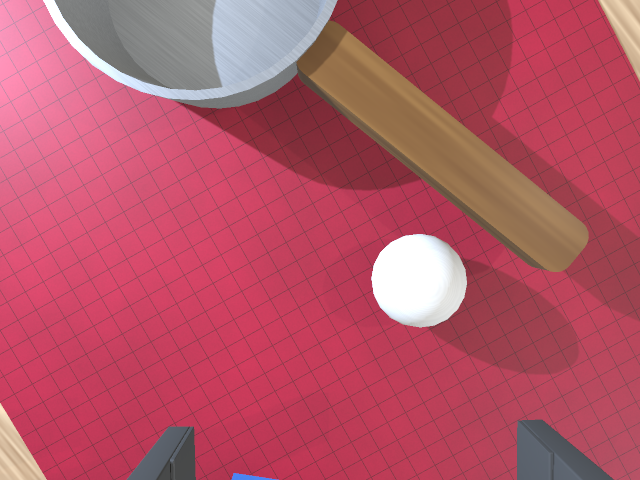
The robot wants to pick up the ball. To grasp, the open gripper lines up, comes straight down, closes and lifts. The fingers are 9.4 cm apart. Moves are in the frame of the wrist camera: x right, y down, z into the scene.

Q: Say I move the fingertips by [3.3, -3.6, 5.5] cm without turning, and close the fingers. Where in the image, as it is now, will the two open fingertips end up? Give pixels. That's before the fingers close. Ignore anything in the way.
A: [311, 307] and [539, 303]

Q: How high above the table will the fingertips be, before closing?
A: 2.2 cm

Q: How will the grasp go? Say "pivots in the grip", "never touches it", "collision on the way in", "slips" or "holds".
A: holds

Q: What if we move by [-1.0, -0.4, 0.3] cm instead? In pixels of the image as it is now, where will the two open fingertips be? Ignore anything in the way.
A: [163, 441] and [478, 435]

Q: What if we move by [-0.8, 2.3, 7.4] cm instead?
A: [222, 433] and [429, 430]

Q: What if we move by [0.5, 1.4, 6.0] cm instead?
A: [246, 425] and [468, 421]

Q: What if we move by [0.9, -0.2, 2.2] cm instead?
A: [238, 424] and [514, 418]

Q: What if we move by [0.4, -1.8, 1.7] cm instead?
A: [222, 379] and [508, 374]

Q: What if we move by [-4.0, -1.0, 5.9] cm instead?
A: [139, 369] and [362, 365]
